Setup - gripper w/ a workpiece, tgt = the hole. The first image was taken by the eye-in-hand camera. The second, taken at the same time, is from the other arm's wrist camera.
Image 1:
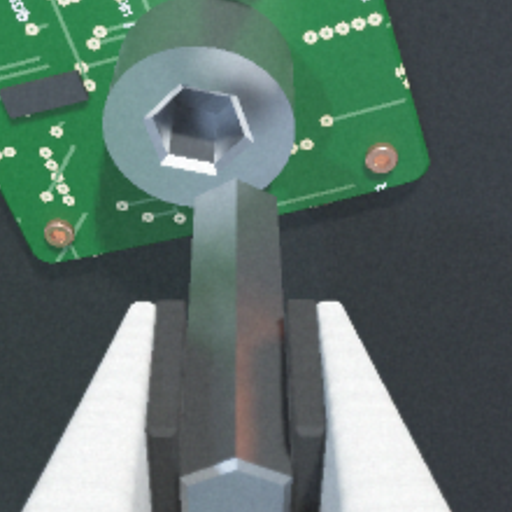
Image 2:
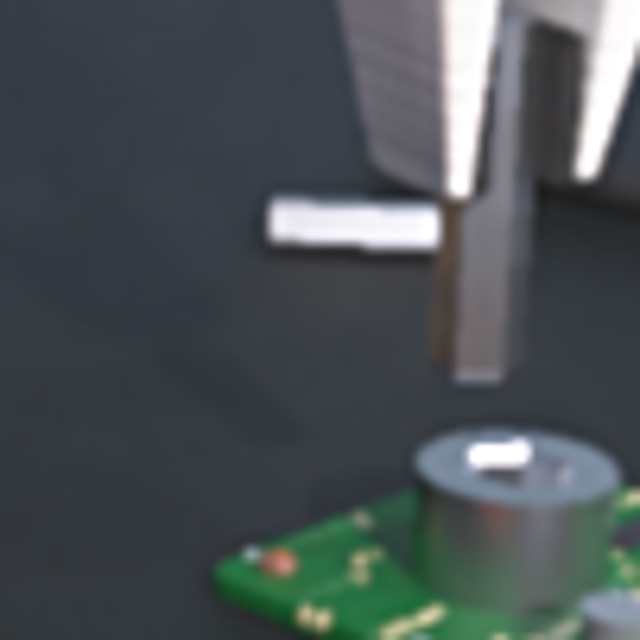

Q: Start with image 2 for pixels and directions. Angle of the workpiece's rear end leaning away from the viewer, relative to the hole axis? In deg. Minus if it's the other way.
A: -2
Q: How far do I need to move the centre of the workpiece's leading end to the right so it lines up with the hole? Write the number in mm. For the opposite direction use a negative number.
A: 5.3
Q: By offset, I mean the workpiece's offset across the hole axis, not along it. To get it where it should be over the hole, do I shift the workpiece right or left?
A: right
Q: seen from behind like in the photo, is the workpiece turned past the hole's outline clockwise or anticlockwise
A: clockwise
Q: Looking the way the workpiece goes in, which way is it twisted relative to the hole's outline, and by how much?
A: Clockwise, 17°
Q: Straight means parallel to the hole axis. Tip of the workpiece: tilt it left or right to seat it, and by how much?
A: Left by 2°
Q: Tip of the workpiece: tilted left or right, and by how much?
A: Right by 2°
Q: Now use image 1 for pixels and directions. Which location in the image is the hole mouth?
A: (198, 130)
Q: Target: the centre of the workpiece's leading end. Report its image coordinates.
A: (235, 212)
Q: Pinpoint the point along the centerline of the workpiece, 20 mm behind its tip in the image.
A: (236, 351)
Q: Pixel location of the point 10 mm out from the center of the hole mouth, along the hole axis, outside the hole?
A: (191, 185)
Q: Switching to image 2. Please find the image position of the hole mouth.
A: (518, 467)
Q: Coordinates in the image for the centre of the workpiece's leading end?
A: (475, 367)
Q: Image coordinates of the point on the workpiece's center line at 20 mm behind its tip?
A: (485, 176)
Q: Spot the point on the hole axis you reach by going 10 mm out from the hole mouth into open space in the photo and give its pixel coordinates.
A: (526, 375)
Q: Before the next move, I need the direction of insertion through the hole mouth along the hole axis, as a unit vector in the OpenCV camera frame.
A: [-0.06, 0.91, 0.41]
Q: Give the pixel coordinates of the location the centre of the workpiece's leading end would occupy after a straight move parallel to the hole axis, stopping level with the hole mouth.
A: (467, 463)
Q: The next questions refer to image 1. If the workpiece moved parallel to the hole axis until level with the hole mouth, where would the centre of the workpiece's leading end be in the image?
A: (239, 153)
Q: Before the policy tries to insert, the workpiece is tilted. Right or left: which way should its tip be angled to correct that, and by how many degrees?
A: Right, 2 degrees
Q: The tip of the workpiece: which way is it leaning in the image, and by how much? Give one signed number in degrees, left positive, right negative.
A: 2°
